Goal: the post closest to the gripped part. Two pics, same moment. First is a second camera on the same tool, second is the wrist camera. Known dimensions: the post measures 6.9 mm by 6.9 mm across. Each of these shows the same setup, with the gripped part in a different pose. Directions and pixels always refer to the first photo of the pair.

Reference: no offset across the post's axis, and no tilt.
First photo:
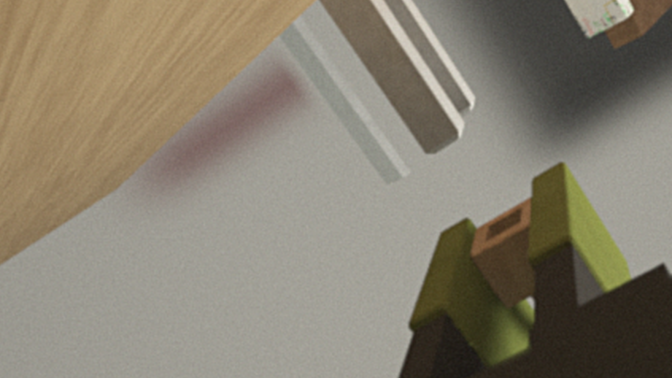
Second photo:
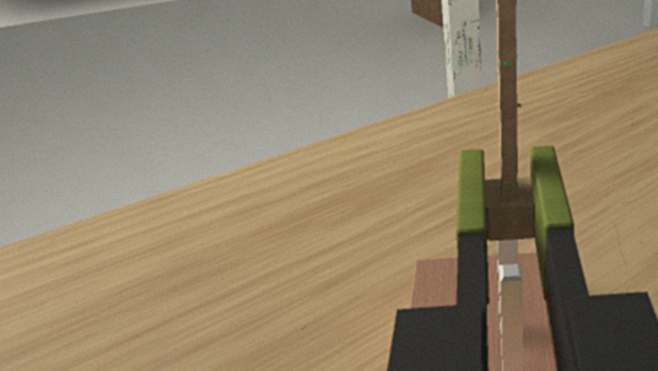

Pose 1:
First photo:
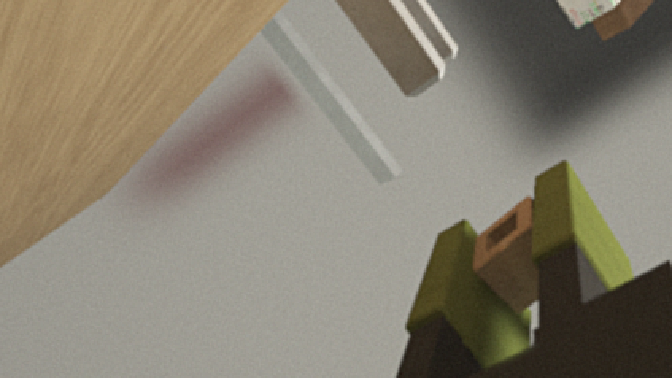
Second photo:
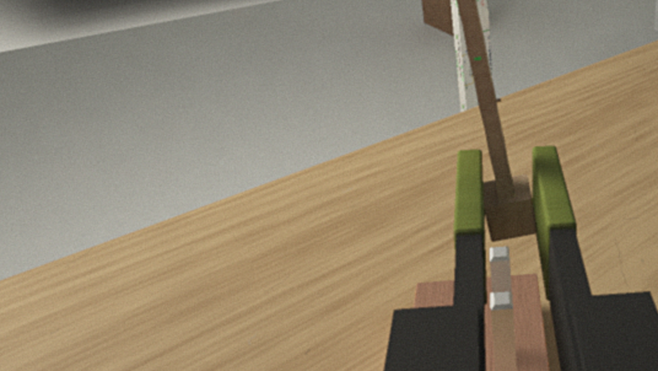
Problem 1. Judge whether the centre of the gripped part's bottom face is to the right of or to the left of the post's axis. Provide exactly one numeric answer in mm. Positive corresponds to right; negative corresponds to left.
-4.7

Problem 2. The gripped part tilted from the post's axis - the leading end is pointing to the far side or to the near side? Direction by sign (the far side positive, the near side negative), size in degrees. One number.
-1.5

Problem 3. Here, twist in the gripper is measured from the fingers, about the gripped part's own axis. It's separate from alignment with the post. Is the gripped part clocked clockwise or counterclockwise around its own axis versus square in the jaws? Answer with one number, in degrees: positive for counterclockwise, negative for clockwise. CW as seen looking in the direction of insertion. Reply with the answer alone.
-0.3
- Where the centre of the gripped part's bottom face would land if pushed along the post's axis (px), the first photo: [406, 102]
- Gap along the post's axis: 27.9 mm
